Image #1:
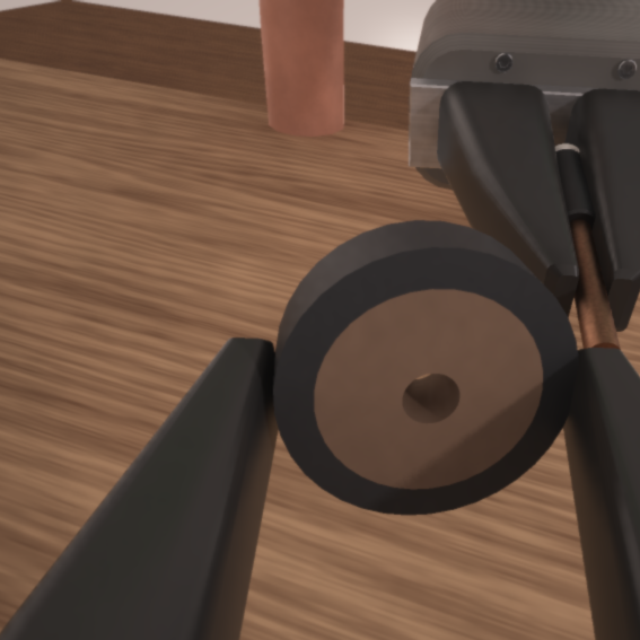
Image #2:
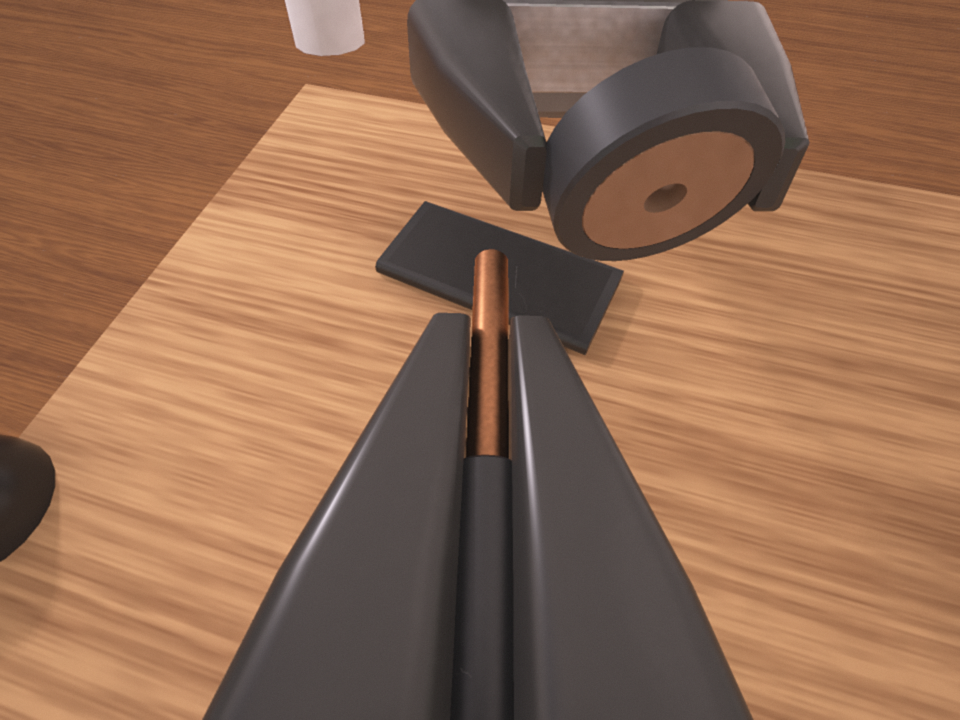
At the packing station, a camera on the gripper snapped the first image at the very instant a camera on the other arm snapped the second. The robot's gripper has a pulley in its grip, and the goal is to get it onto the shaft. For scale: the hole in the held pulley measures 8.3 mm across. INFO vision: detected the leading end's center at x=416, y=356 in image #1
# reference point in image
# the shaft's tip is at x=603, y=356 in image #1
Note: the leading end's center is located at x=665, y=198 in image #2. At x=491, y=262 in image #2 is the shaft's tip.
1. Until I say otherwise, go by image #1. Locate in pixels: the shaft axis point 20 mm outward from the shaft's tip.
x=621, y=441
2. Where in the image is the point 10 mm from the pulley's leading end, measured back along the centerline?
x=427, y=388
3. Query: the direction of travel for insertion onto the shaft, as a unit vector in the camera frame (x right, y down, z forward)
[0.08, -0.72, 0.69]
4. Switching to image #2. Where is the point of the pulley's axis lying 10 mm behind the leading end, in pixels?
x=648, y=158
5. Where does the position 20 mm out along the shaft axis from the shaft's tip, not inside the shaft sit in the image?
x=493, y=196
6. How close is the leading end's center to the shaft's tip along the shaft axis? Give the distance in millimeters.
12 mm
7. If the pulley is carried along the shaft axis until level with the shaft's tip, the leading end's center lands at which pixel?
x=676, y=239
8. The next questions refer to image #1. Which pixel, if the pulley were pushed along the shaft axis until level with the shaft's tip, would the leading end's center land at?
x=421, y=311
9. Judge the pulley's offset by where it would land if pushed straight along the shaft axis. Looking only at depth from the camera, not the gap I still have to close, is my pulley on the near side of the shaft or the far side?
It's on the near side.
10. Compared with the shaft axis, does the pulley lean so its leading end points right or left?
left
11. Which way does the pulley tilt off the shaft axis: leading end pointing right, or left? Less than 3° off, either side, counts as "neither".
left
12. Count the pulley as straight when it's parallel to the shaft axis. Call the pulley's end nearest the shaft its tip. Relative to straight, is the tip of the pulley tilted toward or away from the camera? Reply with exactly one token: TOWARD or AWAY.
AWAY
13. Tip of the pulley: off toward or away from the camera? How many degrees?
Away, 12°
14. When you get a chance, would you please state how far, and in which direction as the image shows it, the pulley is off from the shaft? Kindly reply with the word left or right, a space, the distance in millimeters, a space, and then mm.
left 31 mm
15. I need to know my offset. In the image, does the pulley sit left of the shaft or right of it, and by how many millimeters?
Left of it, 31 mm
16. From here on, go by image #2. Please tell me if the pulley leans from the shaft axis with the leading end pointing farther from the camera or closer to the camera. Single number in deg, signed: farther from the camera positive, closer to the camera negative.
17
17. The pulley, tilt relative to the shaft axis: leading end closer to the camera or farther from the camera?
farther
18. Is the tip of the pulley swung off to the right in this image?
Yes.
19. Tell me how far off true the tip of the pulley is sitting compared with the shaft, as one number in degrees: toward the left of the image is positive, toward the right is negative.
-9°
